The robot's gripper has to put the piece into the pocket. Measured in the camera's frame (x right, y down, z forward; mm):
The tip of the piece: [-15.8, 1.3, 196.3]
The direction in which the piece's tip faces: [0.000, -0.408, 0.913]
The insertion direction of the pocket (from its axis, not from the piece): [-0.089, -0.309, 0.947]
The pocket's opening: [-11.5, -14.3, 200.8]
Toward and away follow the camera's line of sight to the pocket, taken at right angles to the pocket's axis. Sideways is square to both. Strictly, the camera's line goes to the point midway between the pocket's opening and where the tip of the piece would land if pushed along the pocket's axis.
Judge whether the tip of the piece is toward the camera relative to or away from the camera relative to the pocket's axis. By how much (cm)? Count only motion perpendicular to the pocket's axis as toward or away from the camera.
away, 1.31 cm
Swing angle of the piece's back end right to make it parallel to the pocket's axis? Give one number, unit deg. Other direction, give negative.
+5
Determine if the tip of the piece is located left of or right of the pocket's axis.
left
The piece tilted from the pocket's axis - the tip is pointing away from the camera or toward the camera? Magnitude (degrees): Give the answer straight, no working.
toward, 6°
